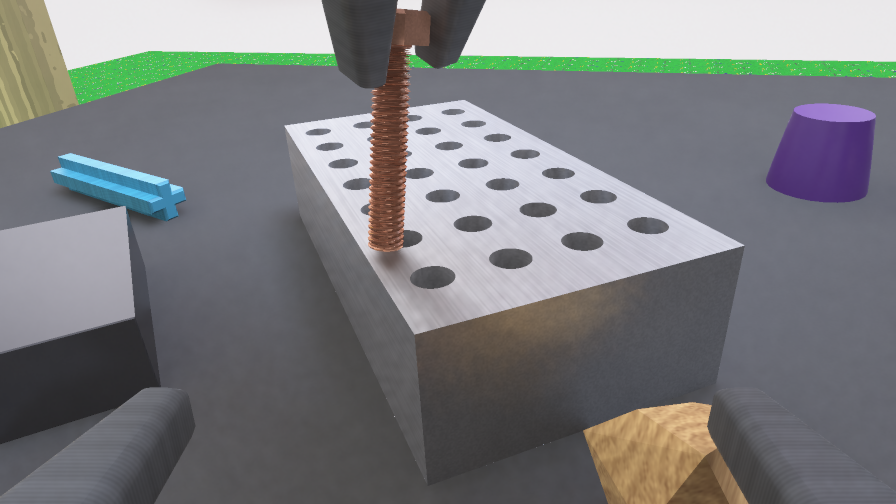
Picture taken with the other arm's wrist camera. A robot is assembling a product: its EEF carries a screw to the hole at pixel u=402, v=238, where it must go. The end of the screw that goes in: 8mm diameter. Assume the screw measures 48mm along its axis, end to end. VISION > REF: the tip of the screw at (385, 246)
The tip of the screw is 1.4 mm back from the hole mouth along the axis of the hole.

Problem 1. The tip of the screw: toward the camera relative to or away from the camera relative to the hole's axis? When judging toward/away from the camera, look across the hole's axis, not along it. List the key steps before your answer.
Tip at (385, 246), hole at (402, 238)
Gap along the axis ≈ 1.4 mm
Pushed straight in, it lands at (386, 251)
Its miss has a component of 11.5 px toward the camera
Scale that way ≈ 1.99 px/mm
Offset = 11.5 / 1.99 = 5.8 mm
Answer: toward

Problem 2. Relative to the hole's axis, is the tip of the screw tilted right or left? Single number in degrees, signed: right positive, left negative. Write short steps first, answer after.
Tip at (385, 246)
30 mm back along its center line: (390, 106)
If it were straight, that would be at (371, 109)
The difference has a component of 19.5 px right
At about 5.07 px/mm, that's 19.5 / 5.07 = 3.8 mm
Its rear end leans asin(3.8 / 30) = 7° that way, so its tip points left
Answer: -7

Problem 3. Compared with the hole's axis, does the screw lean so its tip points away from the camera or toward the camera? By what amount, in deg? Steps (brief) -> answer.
If it were straight, the screw would be seen about 63° from end-on
It's seen about 69° from end-on
Its rear end leans 69 - 63 = 6° away from the camera, so its tip points toward the camera
Answer: toward, 6°

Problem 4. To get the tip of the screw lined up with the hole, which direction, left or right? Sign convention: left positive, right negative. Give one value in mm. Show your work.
Tip at (385, 246), hole at (402, 238)
Gap along the axis ≈ 1.4 mm
Pushed straight in, it lands at (386, 251)
Its miss has a component of 17.5 px left
Scale that way ≈ 4.47 px/mm
Offset = 17.5 / 4.47 = 3.9 mm
Answer: -3.9
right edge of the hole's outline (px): (422, 236)
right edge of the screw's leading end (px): (403, 246)
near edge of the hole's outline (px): (403, 247)
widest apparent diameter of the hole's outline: 40 px
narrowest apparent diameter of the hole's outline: 18 px
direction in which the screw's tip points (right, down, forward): [-0.07, 0.93, 0.36]
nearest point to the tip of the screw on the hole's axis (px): (402, 233)
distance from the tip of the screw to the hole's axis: 7.0 mm
